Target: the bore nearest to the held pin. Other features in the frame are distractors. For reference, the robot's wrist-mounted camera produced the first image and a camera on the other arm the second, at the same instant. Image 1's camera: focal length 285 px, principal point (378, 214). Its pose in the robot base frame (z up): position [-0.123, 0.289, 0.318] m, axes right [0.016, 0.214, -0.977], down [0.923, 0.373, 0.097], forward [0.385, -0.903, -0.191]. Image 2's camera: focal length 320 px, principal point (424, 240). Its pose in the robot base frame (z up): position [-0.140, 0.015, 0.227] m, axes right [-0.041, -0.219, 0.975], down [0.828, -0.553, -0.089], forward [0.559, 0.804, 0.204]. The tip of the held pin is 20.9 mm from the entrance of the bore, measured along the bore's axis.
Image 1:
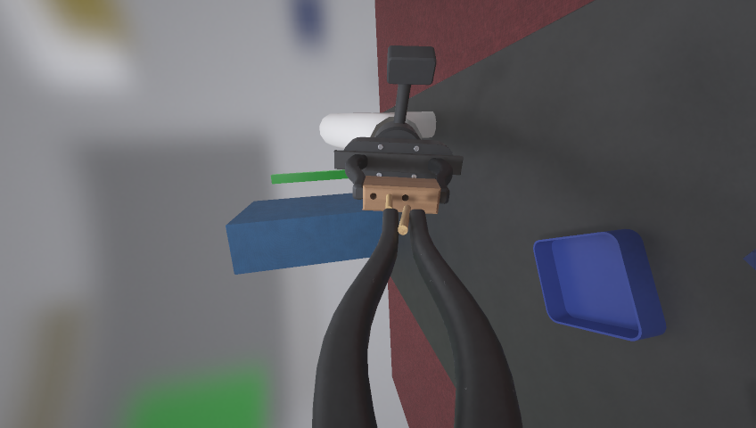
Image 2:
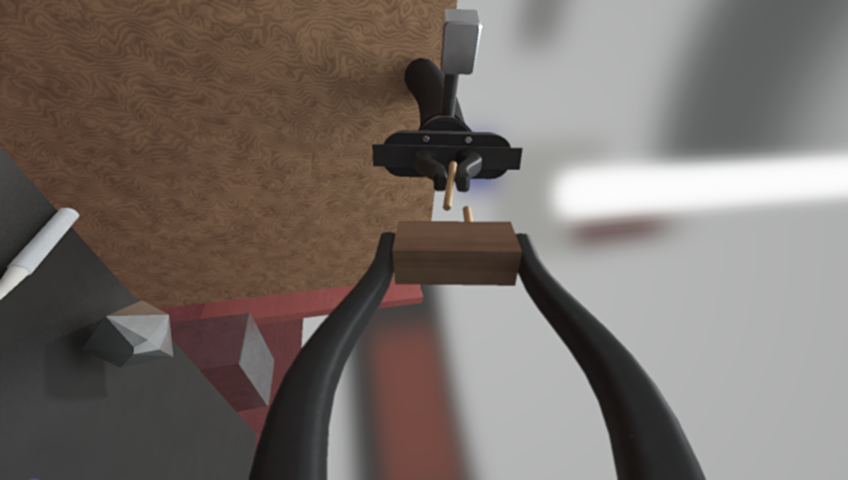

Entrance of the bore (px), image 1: (405, 197)
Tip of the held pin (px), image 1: (407, 208)
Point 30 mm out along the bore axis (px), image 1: (408, 216)
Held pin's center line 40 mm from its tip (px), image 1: (403, 228)
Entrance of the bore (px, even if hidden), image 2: (447, 232)
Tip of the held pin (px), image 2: (446, 207)
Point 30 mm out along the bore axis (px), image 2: (446, 201)
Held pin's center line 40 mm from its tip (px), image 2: (452, 166)
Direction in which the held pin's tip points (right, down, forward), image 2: [-0.14, 0.68, -0.72]
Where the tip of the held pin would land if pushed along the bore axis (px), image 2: (447, 229)
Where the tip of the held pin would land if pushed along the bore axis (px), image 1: (405, 195)

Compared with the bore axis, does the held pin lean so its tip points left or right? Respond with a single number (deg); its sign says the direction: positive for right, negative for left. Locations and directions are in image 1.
+4

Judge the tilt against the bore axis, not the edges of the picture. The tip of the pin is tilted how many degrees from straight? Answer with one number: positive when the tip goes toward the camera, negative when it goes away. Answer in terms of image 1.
-10°

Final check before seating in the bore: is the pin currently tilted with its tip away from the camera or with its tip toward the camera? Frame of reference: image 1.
It is tilted with its tip 10° away from the camera.

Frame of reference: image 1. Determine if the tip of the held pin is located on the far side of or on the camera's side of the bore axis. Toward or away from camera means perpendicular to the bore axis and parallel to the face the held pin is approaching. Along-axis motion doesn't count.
Camera's side

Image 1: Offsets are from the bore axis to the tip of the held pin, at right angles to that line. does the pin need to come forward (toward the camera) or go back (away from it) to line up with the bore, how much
back, 1.3 mm

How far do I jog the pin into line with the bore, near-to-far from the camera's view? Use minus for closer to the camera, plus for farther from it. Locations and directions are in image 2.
+1.3 mm

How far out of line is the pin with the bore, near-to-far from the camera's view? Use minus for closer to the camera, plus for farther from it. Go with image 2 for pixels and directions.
-1.3 mm
